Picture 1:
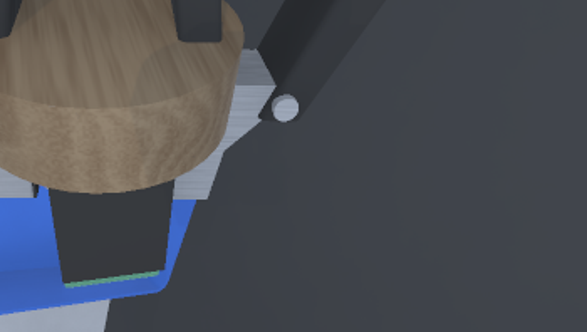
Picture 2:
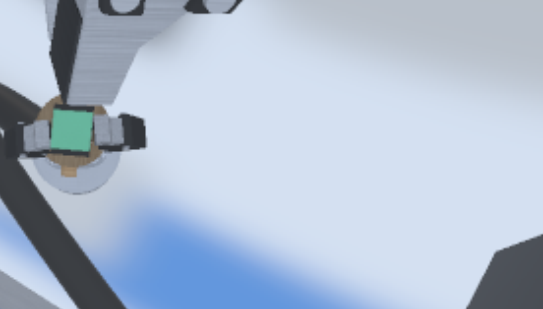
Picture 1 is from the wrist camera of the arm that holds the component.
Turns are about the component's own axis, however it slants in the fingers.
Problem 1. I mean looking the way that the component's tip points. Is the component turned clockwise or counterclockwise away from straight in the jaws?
Counterclockwise

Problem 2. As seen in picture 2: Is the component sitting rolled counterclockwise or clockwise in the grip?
Clockwise

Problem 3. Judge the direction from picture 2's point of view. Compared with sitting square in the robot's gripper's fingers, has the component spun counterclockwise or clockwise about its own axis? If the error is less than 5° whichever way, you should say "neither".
Clockwise

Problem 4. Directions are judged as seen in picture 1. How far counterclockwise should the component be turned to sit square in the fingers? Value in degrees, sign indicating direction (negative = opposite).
-10
